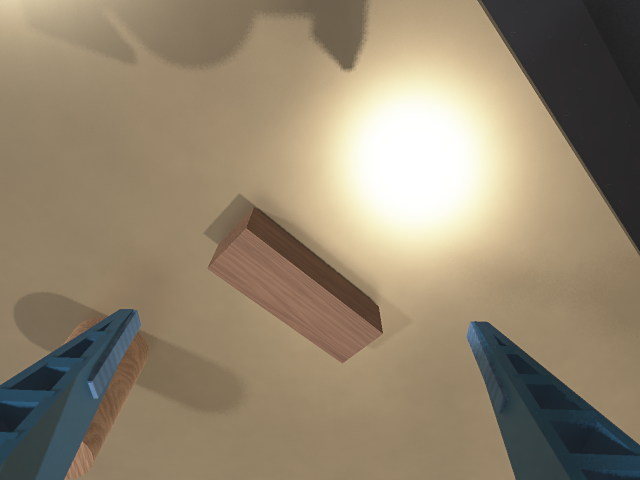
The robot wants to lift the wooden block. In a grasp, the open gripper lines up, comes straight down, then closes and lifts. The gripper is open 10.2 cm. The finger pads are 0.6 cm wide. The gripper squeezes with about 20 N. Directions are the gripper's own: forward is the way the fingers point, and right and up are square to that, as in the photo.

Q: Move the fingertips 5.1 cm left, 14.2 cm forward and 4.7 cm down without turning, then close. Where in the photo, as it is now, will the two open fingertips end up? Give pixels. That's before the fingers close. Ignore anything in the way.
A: (162, 227) and (315, 232)

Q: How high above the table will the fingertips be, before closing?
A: 0.8 cm

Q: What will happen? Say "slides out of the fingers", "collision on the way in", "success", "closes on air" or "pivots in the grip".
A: slides out of the fingers
